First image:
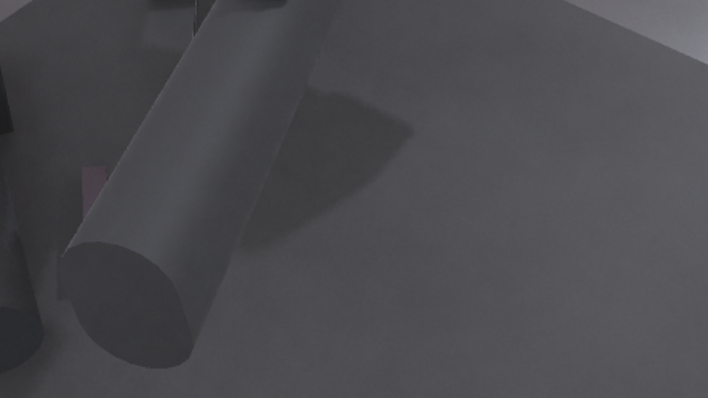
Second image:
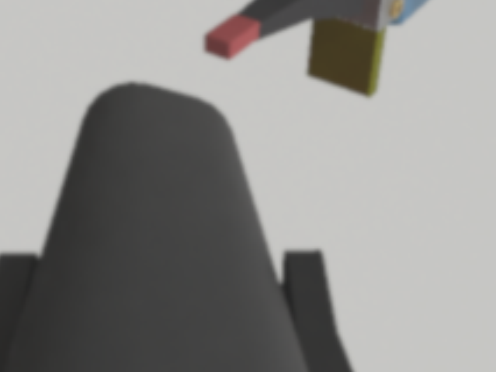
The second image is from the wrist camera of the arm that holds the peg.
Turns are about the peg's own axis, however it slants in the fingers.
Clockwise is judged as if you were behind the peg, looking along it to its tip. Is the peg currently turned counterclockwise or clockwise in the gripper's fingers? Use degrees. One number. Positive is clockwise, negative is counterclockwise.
+17
